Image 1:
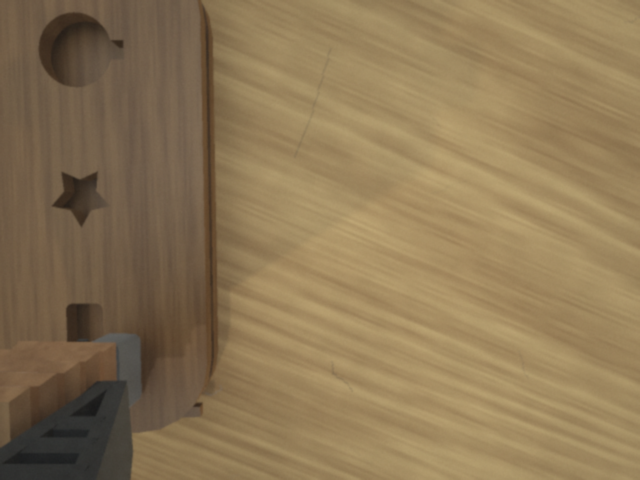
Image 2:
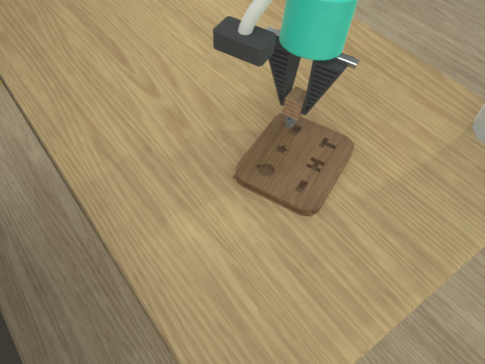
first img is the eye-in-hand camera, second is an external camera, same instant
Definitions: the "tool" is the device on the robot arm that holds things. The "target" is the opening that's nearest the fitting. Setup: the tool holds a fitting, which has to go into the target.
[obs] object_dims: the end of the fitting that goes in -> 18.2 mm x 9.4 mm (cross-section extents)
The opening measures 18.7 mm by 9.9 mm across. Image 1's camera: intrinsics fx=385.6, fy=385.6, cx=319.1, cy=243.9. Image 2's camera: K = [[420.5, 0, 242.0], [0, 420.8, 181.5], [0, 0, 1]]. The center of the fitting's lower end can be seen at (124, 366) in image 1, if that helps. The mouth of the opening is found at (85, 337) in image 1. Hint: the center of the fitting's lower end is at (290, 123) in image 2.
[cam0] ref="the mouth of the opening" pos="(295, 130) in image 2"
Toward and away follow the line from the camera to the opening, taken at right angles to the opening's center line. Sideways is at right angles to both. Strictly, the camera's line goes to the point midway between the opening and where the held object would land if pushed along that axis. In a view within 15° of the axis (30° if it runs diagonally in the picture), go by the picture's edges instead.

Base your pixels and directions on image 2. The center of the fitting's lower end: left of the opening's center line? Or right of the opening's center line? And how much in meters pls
Left, 0.008 m
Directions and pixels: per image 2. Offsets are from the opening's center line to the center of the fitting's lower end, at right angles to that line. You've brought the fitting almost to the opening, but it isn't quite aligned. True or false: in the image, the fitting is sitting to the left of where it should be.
True
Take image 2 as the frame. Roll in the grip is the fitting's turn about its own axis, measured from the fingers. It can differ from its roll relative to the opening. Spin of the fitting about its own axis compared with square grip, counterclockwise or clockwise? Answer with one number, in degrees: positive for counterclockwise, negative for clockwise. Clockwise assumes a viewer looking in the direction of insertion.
0
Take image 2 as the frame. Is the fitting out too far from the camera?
Yes
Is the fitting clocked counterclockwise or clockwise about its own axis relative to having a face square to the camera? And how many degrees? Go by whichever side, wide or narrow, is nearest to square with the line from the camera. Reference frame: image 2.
Clockwise, 16°
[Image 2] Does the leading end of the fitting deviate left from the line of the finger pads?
Yes
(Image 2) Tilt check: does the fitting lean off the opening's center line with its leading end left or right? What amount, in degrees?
Left, 3°
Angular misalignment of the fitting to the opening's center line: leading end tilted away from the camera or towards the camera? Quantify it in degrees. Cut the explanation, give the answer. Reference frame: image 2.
Away, 1°
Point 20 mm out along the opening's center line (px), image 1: (29, 364)
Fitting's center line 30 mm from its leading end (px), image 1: (37, 422)
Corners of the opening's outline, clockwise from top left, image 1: (65, 303), (102, 303), (104, 371), (68, 372)
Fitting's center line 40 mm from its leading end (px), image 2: (297, 99)
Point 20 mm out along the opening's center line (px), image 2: (298, 118)
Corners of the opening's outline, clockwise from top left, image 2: (295, 124), (302, 127), (295, 136), (288, 133)
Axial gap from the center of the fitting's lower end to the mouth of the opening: 0.000 m
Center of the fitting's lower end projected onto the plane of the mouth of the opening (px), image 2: (290, 123)
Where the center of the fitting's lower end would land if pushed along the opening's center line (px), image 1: (125, 365)
